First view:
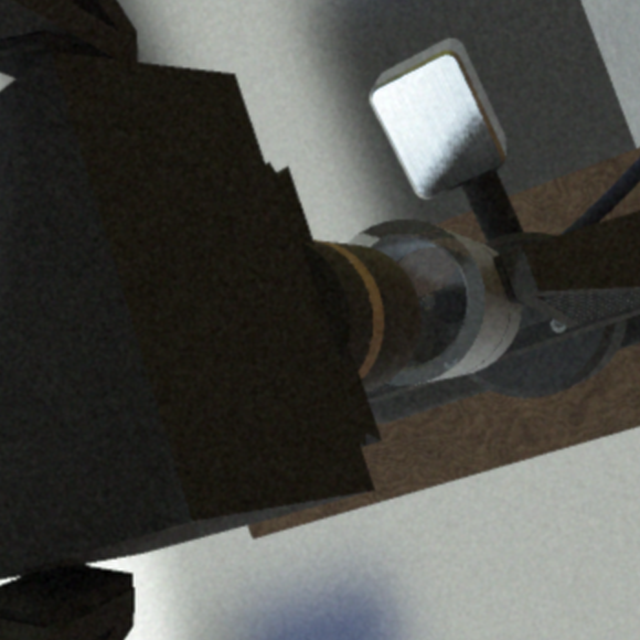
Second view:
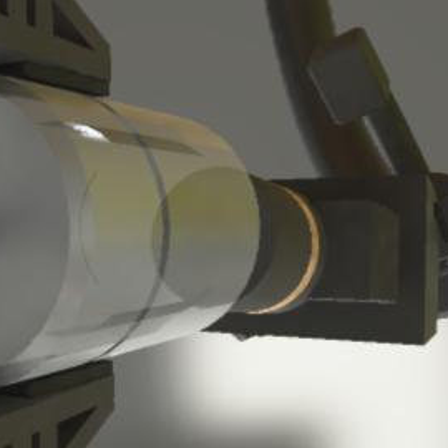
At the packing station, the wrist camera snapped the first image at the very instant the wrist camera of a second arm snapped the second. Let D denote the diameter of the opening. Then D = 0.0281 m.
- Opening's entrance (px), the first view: (399, 302)
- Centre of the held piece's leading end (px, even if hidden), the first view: (352, 319)
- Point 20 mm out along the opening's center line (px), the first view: (369, 300)
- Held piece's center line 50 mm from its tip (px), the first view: (201, 325)
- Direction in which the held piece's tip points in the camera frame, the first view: [0.59, -0.05, 0.81]
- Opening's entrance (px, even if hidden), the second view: (155, 227)
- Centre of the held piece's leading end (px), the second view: (211, 237)
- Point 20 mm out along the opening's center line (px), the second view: (209, 226)
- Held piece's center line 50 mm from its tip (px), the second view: (301, 256)
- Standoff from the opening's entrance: 27.1 mm
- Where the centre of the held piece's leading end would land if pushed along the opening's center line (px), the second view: (138, 240)
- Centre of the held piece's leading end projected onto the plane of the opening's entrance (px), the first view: (394, 320)
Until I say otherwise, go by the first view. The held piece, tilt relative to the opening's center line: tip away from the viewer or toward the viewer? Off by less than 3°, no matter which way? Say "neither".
Toward
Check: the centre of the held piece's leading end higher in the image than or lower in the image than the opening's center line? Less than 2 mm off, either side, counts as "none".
Lower
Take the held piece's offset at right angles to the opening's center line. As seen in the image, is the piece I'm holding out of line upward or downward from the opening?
downward
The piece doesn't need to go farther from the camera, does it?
No, it doesn't.
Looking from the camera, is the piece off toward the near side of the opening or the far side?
Far side
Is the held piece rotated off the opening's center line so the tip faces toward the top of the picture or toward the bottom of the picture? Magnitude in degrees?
Up, 2°
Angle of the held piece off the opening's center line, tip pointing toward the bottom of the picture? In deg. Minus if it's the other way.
-2
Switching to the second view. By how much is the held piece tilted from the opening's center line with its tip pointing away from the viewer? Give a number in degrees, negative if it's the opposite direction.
0
